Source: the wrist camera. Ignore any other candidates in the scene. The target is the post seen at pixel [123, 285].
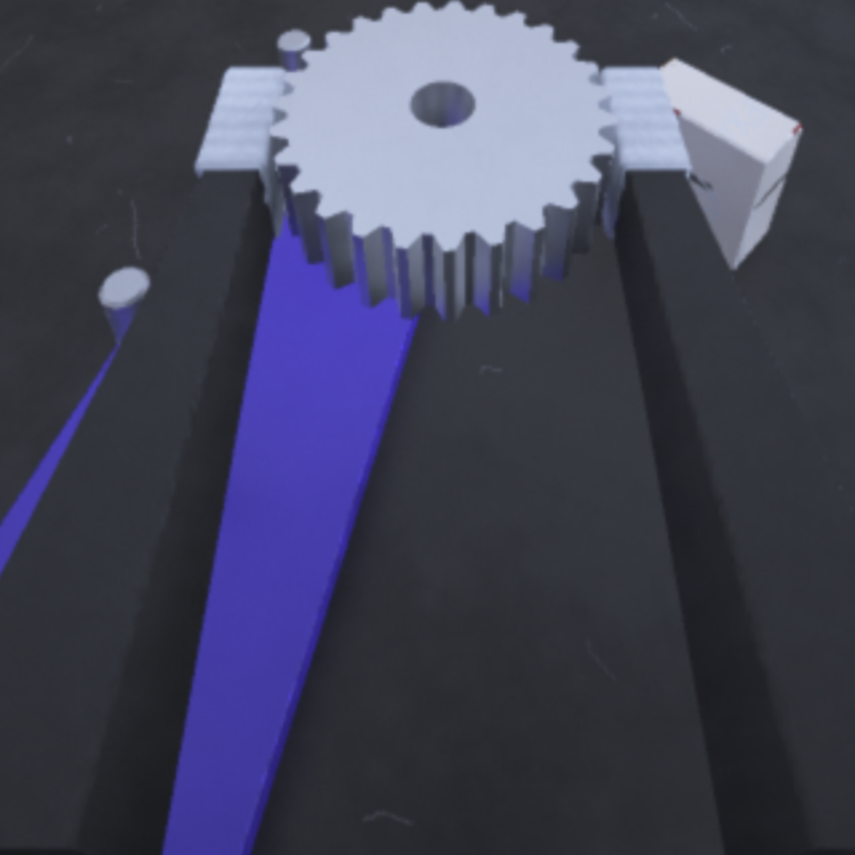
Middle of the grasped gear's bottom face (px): [444, 174]
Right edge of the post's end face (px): [143, 279]
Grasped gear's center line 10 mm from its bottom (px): [443, 116]
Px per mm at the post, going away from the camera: 6.2
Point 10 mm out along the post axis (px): [105, 235]
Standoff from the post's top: 18.9 mm
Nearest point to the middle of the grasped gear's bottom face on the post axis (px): [87, 186]
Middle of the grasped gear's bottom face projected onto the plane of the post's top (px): [444, 272]
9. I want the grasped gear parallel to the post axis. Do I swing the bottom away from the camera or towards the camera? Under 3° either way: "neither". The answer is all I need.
neither
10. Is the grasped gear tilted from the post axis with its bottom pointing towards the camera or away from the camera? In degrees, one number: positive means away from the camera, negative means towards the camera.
2.1
